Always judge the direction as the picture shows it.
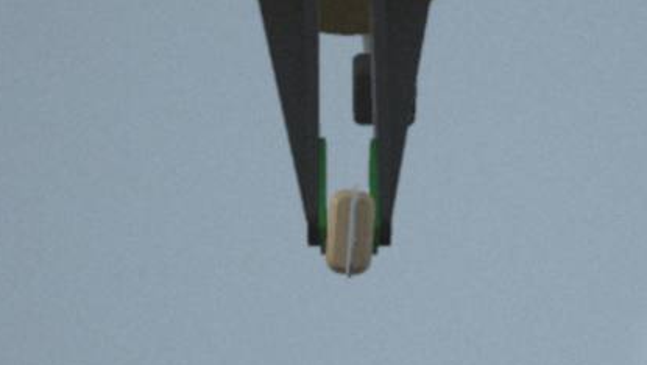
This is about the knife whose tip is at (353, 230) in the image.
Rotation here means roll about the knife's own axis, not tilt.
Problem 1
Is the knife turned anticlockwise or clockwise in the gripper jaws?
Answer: clockwise
